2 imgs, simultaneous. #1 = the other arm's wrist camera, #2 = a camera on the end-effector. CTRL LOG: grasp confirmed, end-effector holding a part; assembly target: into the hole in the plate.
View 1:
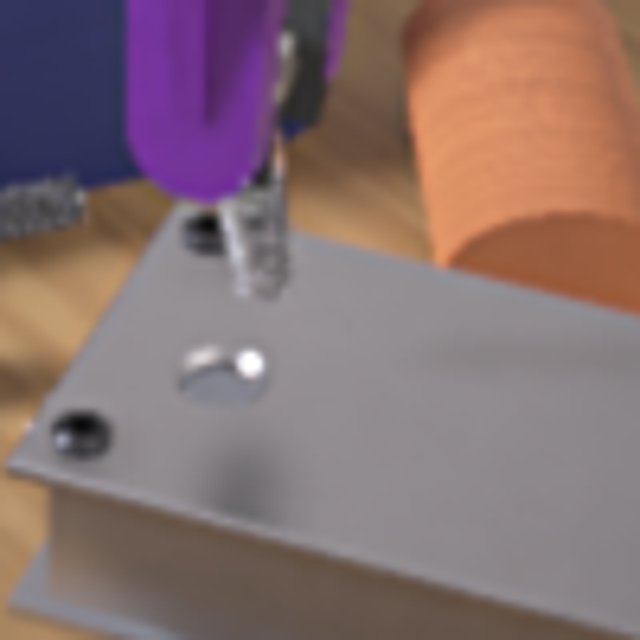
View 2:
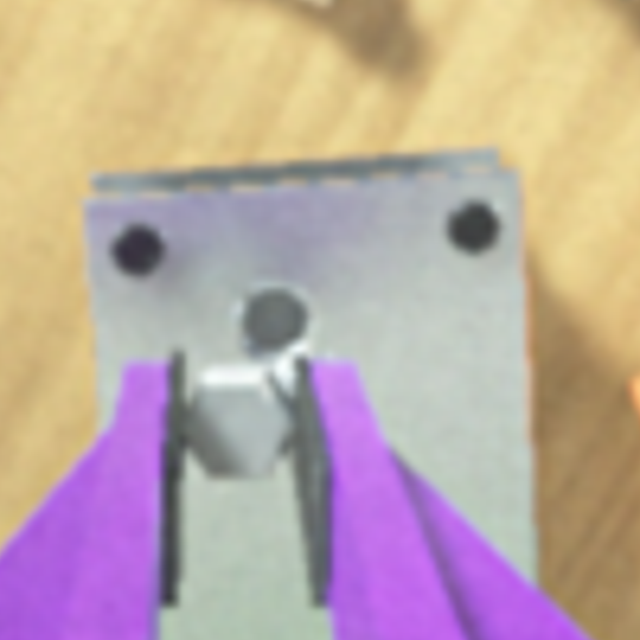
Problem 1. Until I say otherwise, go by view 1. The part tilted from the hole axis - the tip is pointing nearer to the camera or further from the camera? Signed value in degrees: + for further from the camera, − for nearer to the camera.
13

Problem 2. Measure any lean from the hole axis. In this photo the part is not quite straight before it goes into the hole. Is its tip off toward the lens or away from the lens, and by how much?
Away from the lens, 13°
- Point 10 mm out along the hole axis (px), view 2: (278, 343)

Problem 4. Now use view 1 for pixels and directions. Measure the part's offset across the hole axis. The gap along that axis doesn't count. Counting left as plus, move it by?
3.5 mm

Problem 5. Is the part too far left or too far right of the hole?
right
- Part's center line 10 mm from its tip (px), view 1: (254, 205)
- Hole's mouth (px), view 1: (222, 377)

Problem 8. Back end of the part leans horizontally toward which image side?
Left

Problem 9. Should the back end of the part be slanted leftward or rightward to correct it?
It should be slanted rightward.
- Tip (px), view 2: (305, 372)
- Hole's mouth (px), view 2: (275, 322)
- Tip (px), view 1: (265, 278)
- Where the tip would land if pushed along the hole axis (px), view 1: (258, 370)
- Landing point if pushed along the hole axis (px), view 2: (300, 348)
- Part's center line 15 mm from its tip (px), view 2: (272, 399)

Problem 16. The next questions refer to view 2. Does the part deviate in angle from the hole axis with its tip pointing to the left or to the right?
Right

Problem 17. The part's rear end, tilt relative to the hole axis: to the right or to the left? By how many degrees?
15° left
